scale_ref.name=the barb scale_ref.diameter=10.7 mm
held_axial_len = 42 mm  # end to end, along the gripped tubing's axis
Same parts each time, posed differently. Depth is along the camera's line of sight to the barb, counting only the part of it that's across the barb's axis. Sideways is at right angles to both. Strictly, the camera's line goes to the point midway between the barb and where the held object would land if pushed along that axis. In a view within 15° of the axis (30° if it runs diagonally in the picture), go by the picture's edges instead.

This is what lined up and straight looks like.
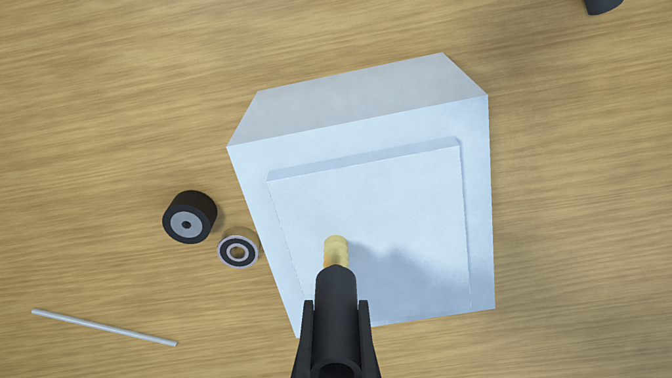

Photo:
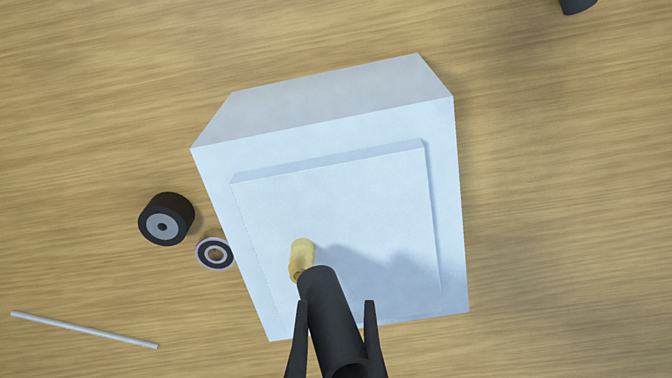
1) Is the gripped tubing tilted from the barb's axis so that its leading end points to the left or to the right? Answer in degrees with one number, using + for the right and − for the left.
-16.2
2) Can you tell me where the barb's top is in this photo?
(300, 276)
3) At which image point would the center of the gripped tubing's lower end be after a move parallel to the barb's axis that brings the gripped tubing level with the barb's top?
(316, 275)
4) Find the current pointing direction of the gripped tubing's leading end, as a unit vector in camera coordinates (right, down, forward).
[-0.27, -0.52, 0.81]

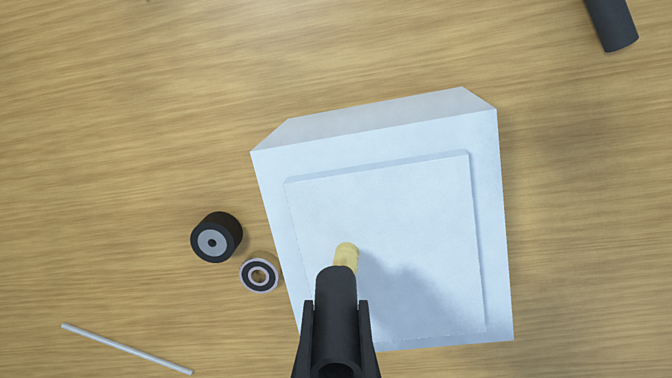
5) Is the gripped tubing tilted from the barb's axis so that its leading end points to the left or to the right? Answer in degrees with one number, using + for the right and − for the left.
-7.4
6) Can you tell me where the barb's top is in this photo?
(343, 274)
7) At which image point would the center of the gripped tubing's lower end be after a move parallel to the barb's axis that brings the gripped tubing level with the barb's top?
(337, 271)
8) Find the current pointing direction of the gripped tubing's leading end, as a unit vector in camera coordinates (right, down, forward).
[0.00, -0.49, 0.87]

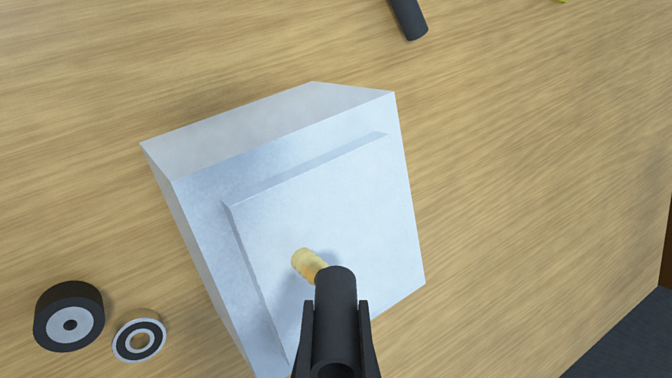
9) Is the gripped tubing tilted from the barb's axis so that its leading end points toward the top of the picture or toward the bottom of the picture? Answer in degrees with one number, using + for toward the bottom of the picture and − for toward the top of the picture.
-30.8
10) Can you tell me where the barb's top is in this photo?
(323, 277)
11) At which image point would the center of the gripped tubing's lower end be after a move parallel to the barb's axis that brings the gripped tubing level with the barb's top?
(330, 276)
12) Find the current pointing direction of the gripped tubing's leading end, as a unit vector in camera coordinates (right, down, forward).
[0.00, -0.49, 0.87]

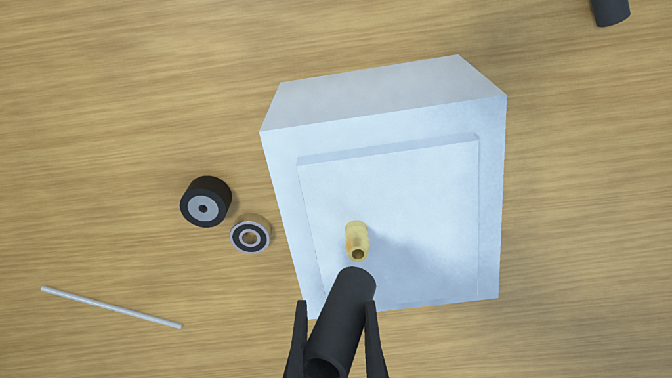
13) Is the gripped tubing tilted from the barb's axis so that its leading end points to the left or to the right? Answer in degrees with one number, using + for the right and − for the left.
+16.7
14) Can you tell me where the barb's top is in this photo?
(357, 254)
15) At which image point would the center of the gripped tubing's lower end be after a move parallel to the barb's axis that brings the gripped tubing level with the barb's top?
(354, 253)
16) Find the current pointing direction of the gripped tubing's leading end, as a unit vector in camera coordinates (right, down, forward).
[0.29, -0.46, 0.84]

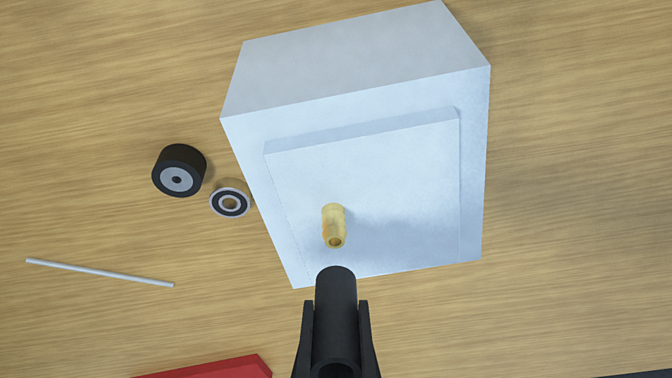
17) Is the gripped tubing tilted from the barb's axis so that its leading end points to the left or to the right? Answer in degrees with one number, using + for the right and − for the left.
+2.2
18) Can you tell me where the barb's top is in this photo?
(334, 242)
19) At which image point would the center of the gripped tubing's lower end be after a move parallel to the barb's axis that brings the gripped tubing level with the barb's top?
(334, 248)
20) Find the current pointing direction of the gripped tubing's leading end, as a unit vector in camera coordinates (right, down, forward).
[0.00, -0.49, 0.87]

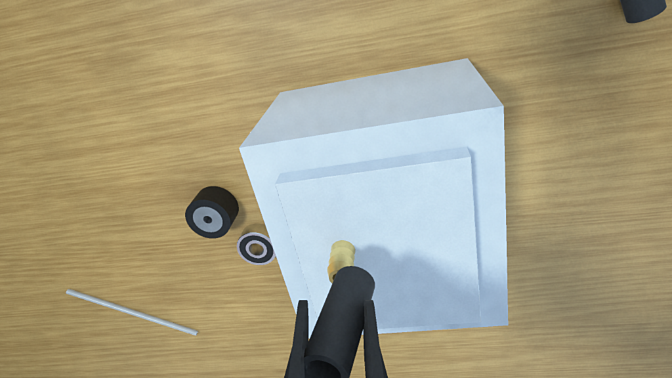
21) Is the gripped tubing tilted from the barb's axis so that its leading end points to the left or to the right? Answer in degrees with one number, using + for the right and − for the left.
+9.6
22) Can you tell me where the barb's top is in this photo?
(339, 278)
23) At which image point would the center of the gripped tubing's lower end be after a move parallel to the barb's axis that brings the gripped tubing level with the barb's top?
(355, 275)
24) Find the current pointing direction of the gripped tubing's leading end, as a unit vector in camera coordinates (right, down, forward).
[0.27, -0.48, 0.83]

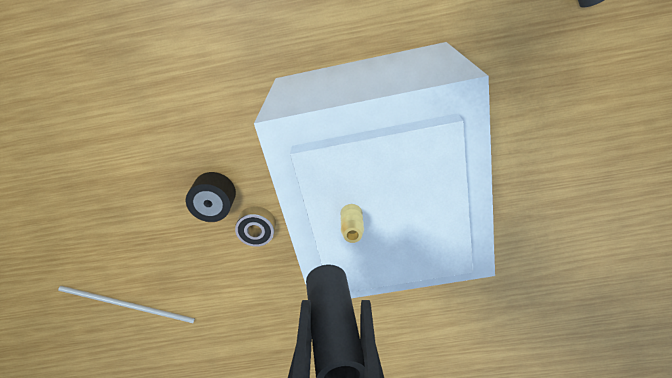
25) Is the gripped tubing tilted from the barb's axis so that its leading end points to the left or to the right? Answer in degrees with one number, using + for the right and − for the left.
-7.7
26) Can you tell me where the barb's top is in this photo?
(352, 235)
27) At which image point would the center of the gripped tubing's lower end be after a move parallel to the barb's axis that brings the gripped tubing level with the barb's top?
(327, 235)
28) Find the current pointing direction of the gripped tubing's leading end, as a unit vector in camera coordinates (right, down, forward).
[-0.13, -0.53, 0.83]
